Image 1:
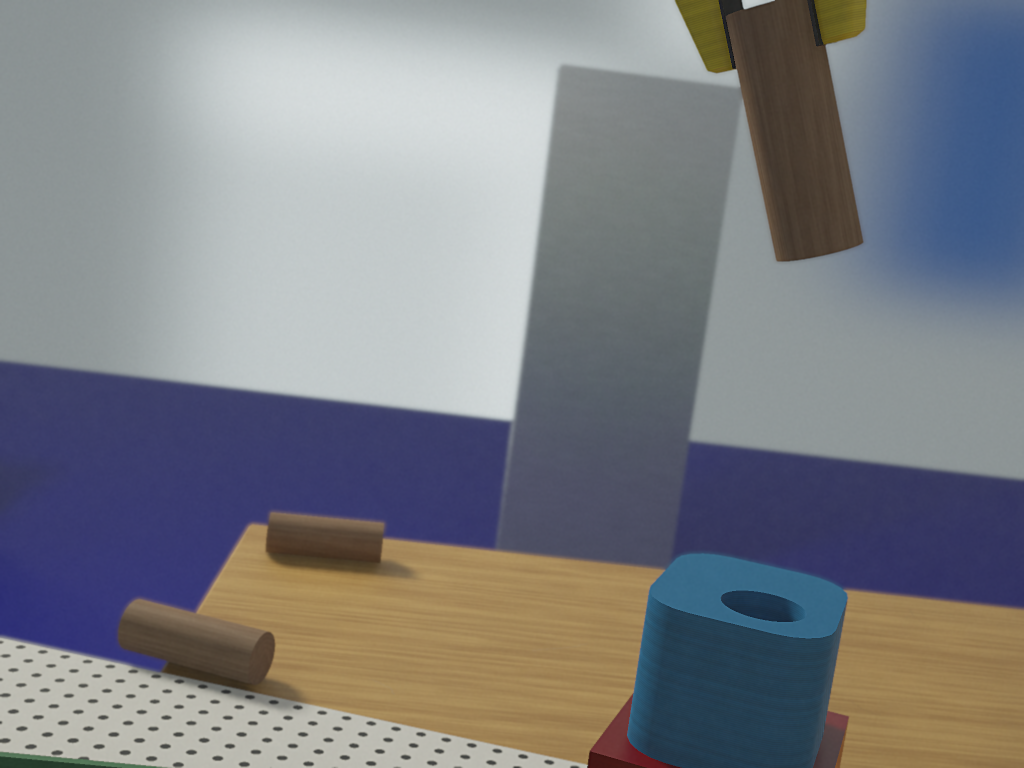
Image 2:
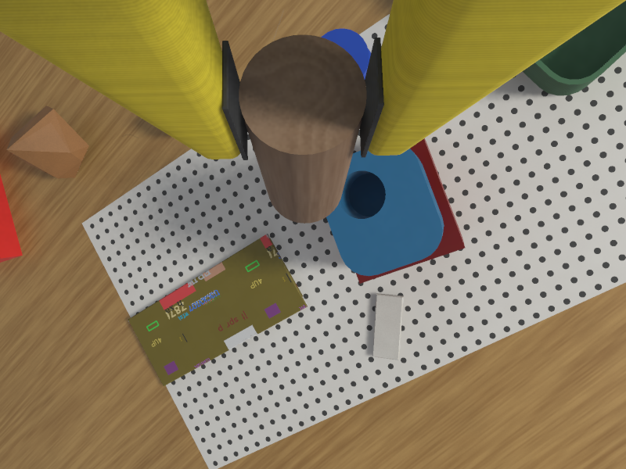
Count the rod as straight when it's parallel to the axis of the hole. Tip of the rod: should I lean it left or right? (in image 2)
Right.

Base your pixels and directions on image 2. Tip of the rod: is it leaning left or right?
Left.

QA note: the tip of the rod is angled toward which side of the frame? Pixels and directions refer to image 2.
Left

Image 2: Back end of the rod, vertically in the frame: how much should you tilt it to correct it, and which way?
14°, down

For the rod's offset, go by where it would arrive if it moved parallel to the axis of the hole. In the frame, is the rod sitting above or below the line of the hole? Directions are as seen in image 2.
Above

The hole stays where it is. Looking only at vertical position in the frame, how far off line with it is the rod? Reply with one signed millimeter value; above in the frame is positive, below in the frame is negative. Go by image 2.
+1.8 mm

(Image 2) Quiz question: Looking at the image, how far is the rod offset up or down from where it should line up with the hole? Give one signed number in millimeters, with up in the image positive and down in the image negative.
+1.8 mm
